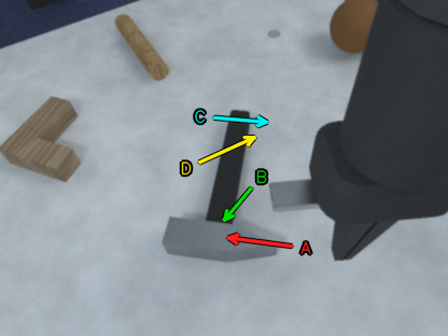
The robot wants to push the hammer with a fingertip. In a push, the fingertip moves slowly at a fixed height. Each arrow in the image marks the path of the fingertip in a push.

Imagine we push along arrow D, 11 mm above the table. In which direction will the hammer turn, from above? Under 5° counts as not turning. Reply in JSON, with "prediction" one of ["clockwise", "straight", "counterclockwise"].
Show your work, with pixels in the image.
The push goes from (199, 162) to (254, 137).
In the image, it goes mostly right.
The center of mass is at (213, 233).
The push's line passes above the center of mass.
Pushing right, above the center of mass, turns it clockwise.
Answer: {"prediction": "clockwise"}
